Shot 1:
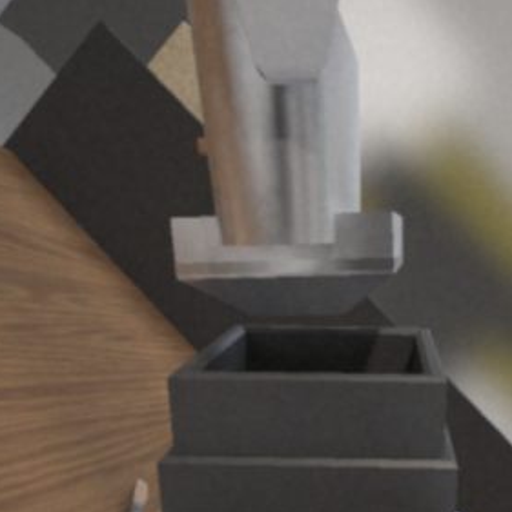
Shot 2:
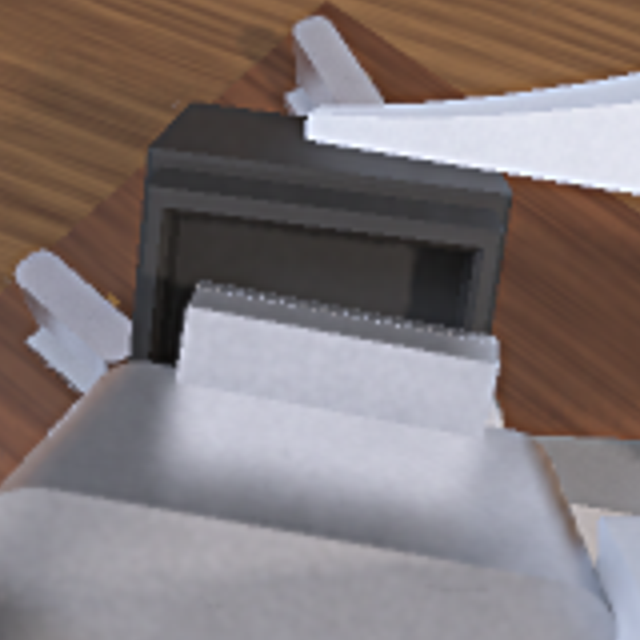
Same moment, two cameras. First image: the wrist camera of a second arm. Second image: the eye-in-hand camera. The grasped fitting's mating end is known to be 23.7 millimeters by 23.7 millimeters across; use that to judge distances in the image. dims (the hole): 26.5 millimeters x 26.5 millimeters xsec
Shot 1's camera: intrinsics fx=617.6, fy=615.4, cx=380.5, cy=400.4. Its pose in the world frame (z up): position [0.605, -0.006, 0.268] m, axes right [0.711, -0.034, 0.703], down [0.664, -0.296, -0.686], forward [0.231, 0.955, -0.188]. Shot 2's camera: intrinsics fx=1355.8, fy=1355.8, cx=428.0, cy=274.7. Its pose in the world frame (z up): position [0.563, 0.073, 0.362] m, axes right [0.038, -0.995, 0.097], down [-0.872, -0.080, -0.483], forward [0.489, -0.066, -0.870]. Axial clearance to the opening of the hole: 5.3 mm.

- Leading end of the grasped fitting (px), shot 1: [307, 309]
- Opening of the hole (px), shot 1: [321, 347]
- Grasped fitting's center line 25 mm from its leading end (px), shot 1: [294, 97]
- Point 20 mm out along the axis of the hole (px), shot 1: [318, 190]
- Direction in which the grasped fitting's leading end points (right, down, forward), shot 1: [0.03, 0.96, 0.26]
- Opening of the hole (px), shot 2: [306, 379]
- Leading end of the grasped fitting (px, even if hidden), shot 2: [327, 419]
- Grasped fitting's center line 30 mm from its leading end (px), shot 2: [294, 604]
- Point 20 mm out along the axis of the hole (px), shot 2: [294, 468]
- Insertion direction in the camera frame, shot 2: [-0.04, -0.26, 0.97]
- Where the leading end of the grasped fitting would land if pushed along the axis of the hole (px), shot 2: [328, 398]
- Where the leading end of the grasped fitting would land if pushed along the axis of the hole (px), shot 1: [308, 350]

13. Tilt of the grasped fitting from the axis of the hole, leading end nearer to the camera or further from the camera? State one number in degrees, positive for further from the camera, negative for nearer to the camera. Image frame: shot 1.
-2

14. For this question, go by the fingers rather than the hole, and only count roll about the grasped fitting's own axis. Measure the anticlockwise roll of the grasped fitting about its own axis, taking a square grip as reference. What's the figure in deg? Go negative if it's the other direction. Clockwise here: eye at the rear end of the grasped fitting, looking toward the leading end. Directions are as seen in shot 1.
-11

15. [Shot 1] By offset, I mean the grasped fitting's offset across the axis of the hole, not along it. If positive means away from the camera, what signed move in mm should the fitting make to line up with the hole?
+2.0 mm

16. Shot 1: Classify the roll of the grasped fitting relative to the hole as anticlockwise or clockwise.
Clockwise

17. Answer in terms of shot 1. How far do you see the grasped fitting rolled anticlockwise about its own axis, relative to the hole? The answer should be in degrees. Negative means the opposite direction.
-3

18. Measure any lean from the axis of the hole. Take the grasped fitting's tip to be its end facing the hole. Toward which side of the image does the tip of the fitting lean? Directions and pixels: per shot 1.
Right

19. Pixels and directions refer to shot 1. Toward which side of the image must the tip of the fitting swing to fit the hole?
Left

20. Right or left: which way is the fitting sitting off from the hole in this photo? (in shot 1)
left

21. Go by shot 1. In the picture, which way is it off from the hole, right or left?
left
